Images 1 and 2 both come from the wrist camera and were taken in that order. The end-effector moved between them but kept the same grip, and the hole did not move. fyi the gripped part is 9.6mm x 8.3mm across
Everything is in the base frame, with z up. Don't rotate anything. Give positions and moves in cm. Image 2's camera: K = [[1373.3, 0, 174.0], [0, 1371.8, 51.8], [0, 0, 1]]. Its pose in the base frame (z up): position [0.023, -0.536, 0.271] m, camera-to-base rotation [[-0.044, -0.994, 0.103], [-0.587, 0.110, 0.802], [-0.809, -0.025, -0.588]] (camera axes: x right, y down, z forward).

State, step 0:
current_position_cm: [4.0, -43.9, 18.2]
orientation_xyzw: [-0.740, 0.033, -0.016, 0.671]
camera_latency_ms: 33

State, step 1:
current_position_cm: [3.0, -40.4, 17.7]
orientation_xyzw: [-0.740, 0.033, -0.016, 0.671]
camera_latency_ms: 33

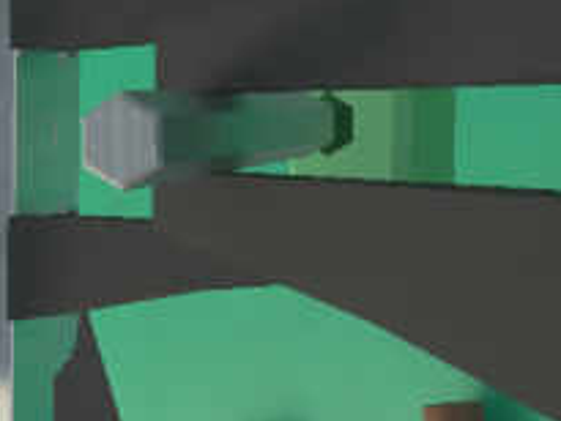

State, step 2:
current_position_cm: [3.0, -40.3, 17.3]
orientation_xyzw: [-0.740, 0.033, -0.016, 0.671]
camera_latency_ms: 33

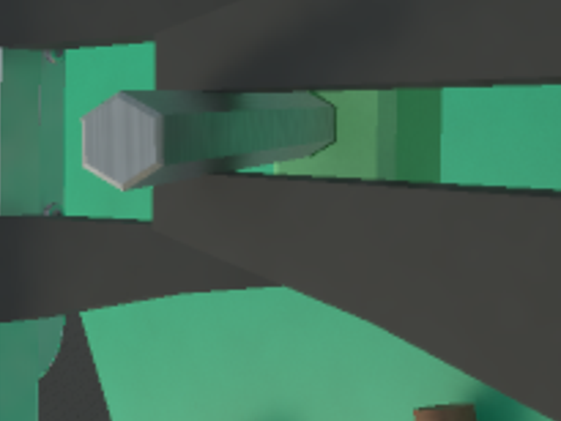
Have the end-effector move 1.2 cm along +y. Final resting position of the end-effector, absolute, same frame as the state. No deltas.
[3.0, -39.1, 17.3]
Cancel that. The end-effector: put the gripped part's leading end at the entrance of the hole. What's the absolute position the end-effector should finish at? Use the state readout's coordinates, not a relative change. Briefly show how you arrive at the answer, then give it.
Now at [3.0, -40.3, 17.3]
Move by [0.0, 0.3, -0.3]
x: 3.0 + 0.0 = 3.0
y: -40.3 + 0.3 = -40.0
z: 17.3 - 0.3 = 17.0
So: [3.0, -40.0, 17.0]
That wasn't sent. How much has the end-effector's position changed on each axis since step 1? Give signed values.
[0.0, 0.1, -0.4]
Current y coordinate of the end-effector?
-40.3
